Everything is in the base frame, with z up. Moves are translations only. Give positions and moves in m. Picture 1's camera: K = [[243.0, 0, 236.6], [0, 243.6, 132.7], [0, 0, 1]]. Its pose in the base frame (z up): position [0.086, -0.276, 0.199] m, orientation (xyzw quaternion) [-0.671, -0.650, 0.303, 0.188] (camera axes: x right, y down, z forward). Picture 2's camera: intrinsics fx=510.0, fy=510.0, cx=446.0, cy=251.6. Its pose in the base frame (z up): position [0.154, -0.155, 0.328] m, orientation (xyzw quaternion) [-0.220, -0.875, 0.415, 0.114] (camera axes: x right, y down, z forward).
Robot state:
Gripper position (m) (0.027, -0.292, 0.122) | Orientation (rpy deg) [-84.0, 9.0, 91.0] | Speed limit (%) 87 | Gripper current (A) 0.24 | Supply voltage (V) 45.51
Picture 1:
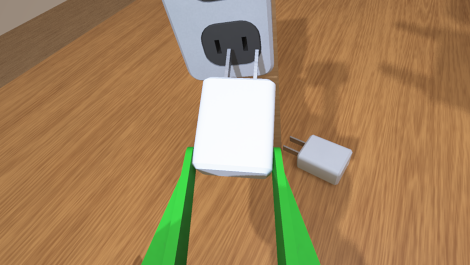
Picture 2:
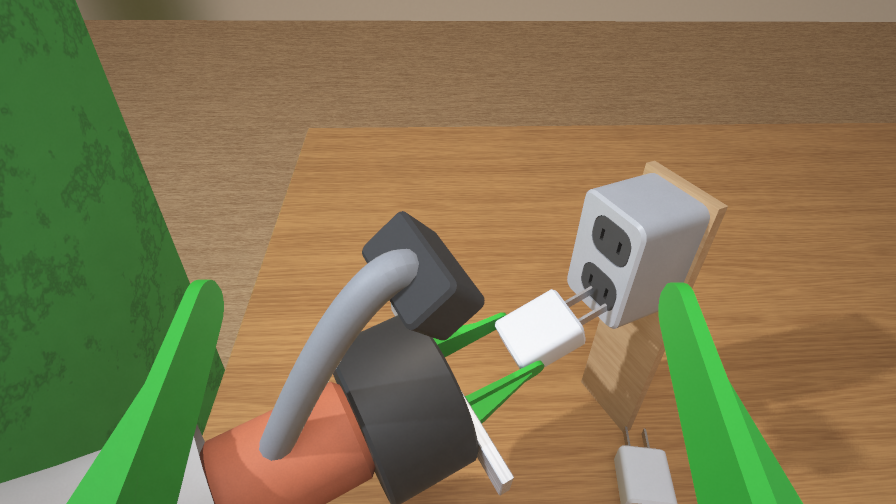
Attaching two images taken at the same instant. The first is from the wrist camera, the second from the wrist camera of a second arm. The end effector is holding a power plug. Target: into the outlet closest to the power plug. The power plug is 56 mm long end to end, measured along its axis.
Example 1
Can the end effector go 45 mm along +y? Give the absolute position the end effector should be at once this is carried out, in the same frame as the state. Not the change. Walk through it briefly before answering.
Now at (0.027, -0.292, 0.122)
Move by (0.000, 0.045, 0.000)
x: 0.027 + 0.000 = 0.027
y: -0.292 + 0.045 = -0.247
z: 0.122 + 0.000 = 0.122
Final answer: (0.027, -0.247, 0.122)

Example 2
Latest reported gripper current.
0.24 A

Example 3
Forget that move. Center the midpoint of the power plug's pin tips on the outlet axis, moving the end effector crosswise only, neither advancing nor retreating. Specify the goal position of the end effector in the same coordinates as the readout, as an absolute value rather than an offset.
(0.027, -0.297, 0.125)
